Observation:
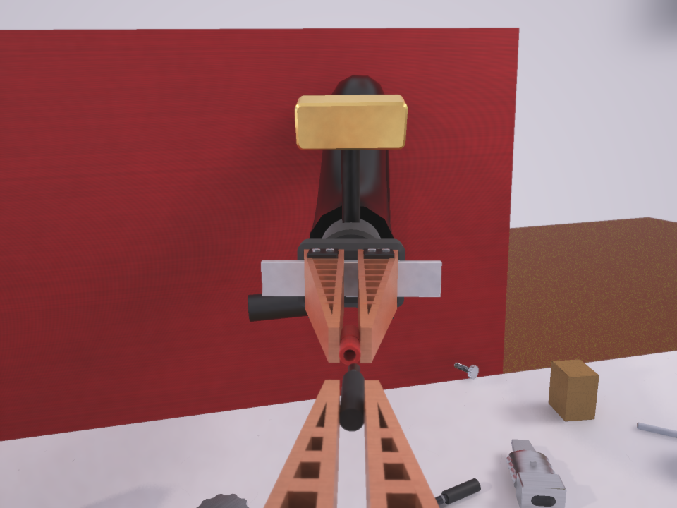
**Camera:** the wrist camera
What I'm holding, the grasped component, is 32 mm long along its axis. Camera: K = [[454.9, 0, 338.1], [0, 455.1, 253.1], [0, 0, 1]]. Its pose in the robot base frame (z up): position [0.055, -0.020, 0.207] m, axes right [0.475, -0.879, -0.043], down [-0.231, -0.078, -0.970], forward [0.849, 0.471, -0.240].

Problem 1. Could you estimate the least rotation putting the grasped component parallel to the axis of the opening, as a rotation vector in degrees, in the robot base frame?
[-1, 2, 2]
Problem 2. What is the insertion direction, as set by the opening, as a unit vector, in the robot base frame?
[0.89, 0.45, -0.06]
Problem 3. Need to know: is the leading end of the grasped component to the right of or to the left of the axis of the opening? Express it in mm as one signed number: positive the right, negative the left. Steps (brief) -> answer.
Tip at (354, 368), opening at (349, 355)
Gap along the axis ≈ 9.5 mm
Pushed straight in, it lands at (353, 357)
Its miss has a component of 4.1 px to the right
Scale that way ≈ 2.69 px/mm
Offset = 4.1 / 2.69 = 1.5 mm
Final answer: +1.5
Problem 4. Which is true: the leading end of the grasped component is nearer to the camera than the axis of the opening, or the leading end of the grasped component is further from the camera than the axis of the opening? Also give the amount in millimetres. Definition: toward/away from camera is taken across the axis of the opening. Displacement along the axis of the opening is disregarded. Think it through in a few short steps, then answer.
Tip at (354, 368), opening at (349, 355)
Gap along the axis ≈ 9.5 mm
Pushed straight in, it lands at (353, 357)
Its miss has a component of 1.6 px further from the camera
Scale that way ≈ 2.53 px/mm
Offset = 1.6 / 2.53 = 0.6 mm
Final answer: 0.6 mm further
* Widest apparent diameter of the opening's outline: 13 px
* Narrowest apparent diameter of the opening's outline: 12 px
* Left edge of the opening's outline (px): (343, 355)
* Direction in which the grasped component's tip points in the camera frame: [0.06, -0.22, 0.97]
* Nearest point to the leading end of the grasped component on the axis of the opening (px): (349, 366)
